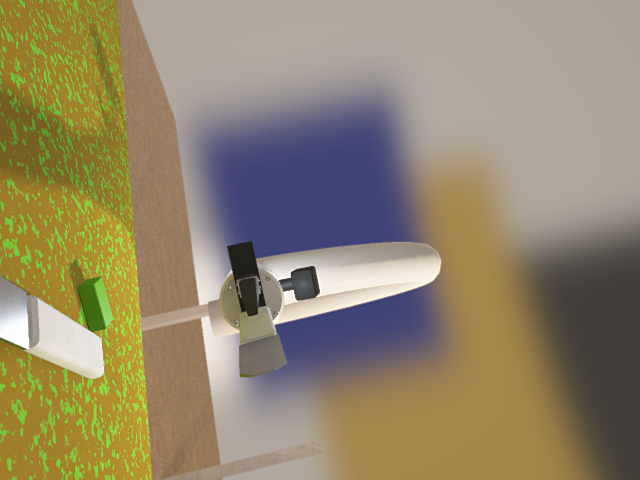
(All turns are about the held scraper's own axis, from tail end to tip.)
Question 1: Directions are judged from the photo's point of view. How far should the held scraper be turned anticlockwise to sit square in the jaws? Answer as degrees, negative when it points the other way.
-2.9
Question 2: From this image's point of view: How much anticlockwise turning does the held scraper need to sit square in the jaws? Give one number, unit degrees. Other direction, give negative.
-2.9
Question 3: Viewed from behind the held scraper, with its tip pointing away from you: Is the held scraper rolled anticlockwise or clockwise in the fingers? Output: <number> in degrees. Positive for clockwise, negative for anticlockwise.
2.9
